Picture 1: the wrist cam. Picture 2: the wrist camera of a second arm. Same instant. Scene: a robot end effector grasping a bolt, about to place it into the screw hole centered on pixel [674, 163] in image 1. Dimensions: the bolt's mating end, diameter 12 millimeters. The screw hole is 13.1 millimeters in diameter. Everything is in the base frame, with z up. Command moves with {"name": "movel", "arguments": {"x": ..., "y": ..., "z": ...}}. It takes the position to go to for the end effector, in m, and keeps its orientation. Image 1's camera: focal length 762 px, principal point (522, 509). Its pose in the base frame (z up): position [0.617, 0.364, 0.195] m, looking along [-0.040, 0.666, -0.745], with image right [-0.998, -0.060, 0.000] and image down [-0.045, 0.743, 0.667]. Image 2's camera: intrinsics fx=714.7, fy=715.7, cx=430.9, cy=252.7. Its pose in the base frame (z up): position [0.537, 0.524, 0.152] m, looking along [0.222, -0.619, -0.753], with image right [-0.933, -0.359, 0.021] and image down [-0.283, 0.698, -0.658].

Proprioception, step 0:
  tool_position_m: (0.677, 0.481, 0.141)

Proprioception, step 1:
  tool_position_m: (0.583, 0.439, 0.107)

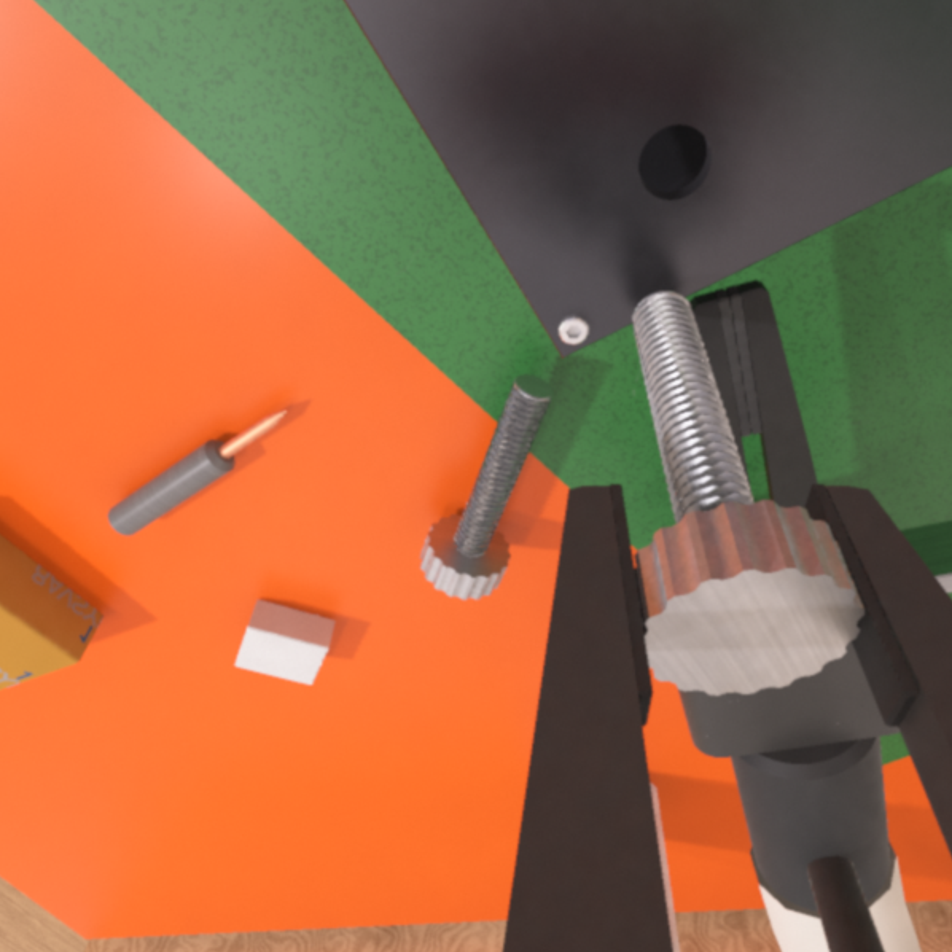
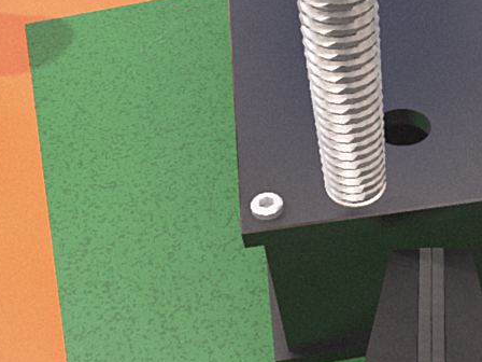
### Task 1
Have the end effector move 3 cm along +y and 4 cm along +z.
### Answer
{"name": "movel", "arguments": {"x": 0.583, "y": 0.469, "z": 0.147}}
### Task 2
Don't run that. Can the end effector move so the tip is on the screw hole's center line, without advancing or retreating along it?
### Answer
{"name": "movel", "arguments": {"x": 0.585, "y": 0.412, "z": 0.107}}
